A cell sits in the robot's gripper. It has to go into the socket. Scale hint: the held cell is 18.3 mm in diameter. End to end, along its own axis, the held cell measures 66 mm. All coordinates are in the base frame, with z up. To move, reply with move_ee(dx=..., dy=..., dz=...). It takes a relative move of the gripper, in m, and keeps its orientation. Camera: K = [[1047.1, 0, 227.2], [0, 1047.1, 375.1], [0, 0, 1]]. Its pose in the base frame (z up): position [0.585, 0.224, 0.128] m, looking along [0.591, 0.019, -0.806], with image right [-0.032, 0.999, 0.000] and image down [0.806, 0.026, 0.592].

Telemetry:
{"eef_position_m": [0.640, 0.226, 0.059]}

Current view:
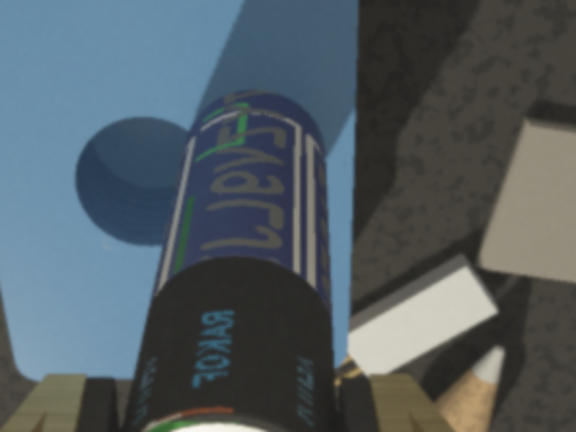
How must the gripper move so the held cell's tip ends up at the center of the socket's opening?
move_ee(dx=0.005, dy=-0.014, dz=-0.002)
